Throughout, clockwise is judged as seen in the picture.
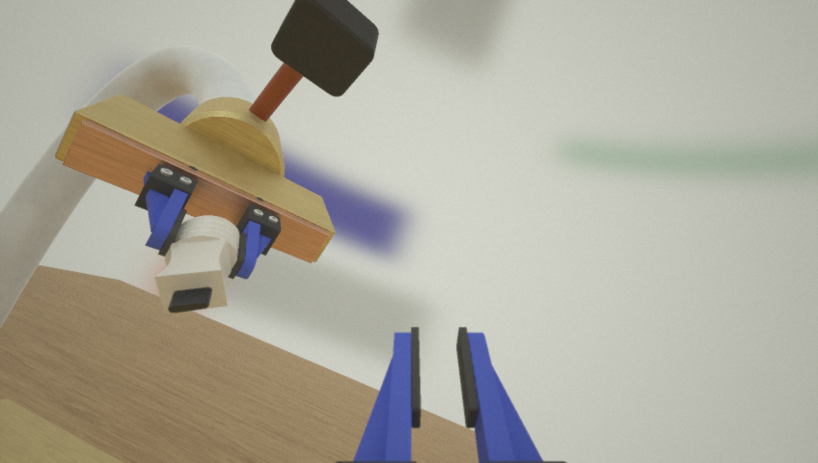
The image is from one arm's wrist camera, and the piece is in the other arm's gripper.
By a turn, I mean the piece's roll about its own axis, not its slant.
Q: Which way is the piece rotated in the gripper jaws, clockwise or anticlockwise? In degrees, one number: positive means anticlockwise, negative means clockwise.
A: 32

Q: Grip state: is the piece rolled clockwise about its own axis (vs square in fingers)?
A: no
